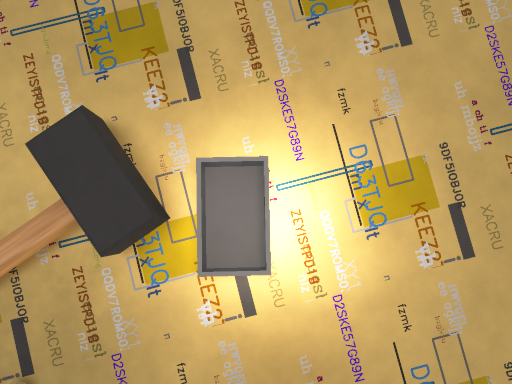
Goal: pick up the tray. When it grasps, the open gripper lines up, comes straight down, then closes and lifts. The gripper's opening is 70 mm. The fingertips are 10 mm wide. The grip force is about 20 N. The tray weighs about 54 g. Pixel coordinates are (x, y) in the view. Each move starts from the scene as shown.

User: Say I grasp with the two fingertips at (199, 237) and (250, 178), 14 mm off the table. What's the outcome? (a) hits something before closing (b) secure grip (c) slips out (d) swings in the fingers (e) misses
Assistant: a

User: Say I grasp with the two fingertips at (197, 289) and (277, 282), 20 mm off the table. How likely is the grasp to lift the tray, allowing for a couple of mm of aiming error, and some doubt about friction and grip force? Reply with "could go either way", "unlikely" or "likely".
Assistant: unlikely

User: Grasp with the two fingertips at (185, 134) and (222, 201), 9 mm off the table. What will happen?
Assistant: It's held firmly, and lifts cleanly.

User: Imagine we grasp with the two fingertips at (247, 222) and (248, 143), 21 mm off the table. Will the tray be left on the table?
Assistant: No.

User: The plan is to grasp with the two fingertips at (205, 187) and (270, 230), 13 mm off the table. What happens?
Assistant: A finger hits the tray on the way in.

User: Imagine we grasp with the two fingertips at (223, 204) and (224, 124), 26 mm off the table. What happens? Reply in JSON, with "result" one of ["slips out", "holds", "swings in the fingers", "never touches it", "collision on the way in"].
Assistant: {"result": "holds"}

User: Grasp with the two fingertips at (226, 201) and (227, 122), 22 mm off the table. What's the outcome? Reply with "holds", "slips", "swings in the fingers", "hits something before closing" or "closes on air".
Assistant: holds

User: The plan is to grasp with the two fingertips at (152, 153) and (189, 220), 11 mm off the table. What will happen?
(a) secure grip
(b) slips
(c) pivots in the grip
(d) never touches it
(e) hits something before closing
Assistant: d

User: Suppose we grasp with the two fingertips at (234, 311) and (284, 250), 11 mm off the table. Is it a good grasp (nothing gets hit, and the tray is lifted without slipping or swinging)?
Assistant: No

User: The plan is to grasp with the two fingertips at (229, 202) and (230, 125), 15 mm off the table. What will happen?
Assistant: It's held firmly, and lifts cleanly.

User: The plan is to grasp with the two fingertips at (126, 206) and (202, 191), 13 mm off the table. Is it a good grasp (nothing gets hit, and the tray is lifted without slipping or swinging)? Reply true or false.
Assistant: false

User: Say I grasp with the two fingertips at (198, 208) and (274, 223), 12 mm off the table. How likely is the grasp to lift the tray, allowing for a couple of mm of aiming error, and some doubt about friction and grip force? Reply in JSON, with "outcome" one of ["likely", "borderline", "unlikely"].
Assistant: {"outcome": "likely"}
